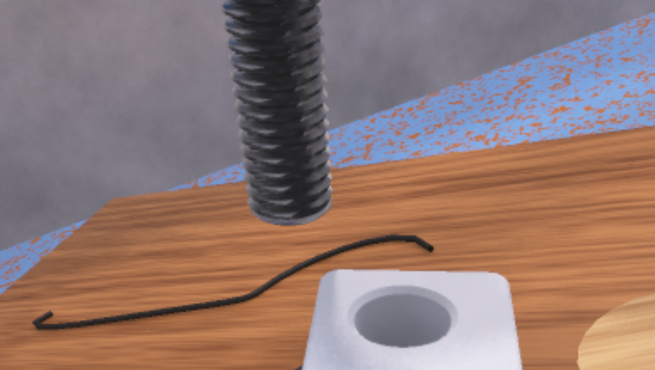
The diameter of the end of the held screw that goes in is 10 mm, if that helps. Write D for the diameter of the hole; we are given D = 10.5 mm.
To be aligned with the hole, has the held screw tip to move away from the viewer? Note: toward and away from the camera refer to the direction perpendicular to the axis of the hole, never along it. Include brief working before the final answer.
Leading end at (291, 206), hole at (402, 314)
Gap along the axis ≈ 5.1 mm
Pushed straight in, it lands at (294, 245)
Its miss has a component of 73.2 px away from the viewer
Scale that way ≈ 4.56 px/mm
Offset = 73.2 / 4.56 = 16.1 mm
Answer: no

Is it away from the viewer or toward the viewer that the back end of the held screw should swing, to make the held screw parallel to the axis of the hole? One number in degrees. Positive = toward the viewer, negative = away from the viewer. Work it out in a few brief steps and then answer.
Leading end at (291, 206)
20 mm back along its center line: (273, 23)
If it were straight, that would be at (274, 20)
The difference has a component of 2.8 px toward the viewer
At about 2.72 px/mm, that's 2.8 / 2.72 = 1.0 mm
Its back end leans asin(1.0 / 20) = 3° that way, so its leading end points away from the viewer
Answer: -3
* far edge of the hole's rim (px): (399, 288)
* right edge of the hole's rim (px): (451, 312)
